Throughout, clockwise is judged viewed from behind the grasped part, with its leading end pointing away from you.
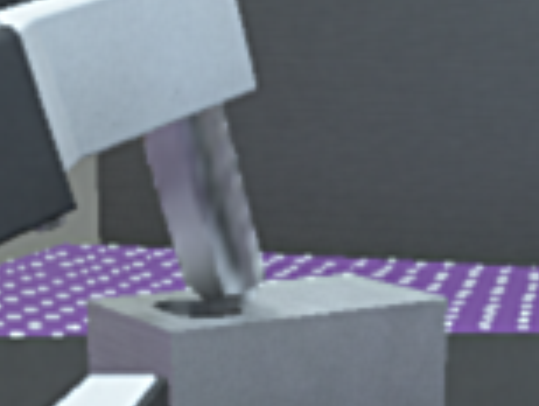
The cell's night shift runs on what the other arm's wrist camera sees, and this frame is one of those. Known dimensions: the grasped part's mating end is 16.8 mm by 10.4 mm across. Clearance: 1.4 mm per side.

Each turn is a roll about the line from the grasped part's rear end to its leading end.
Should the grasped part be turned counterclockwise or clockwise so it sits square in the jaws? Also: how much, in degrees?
clockwise, 12°
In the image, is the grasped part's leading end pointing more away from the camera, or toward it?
away
